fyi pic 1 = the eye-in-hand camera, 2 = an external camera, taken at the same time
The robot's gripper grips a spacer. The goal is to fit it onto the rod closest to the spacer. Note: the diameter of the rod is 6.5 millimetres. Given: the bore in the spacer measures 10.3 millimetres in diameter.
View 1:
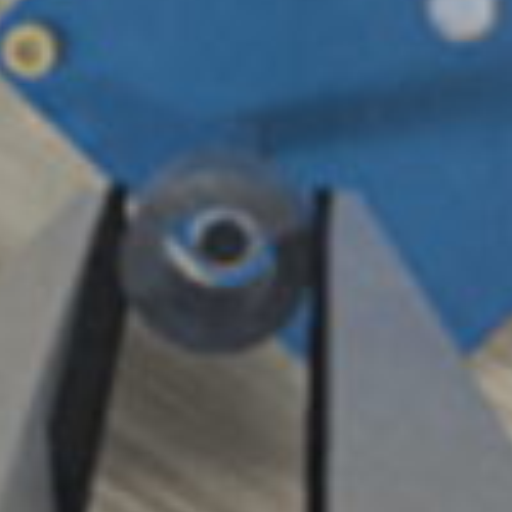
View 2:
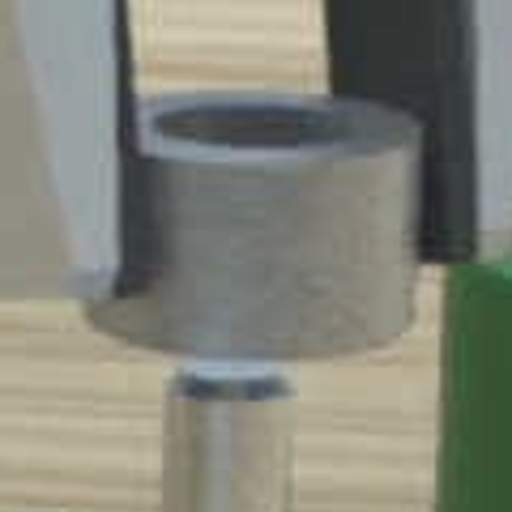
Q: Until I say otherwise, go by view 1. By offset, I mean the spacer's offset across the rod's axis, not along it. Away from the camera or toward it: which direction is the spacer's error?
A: Toward the camera.
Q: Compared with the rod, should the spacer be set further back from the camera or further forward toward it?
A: Further back
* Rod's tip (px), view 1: (224, 241)
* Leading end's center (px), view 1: (222, 233)
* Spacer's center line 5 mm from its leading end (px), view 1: (218, 249)
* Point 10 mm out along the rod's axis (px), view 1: (217, 273)
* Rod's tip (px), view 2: (229, 368)
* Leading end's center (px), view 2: (248, 319)
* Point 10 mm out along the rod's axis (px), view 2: (236, 175)
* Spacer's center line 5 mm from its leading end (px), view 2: (251, 222)
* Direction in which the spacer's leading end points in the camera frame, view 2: [-0.05, 0.98, 0.17]
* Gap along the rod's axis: 3 mm
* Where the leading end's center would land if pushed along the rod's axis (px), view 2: (246, 376)
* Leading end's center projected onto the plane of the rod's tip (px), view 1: (224, 225)
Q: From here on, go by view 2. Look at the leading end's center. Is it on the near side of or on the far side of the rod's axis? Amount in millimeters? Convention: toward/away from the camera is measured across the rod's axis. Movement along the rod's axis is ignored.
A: 1 mm to the near side
